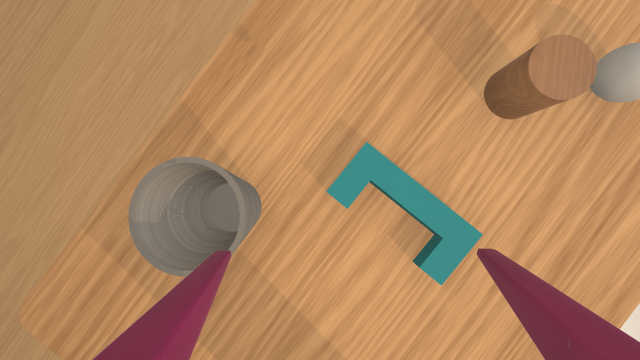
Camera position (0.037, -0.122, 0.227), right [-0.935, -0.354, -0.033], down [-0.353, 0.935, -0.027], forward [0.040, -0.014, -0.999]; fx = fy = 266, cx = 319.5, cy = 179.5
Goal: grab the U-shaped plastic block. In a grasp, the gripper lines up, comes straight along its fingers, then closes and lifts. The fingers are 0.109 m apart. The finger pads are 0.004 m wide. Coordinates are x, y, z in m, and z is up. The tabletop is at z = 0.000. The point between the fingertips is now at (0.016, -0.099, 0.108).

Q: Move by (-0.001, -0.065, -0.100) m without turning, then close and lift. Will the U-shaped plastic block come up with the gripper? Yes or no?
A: No
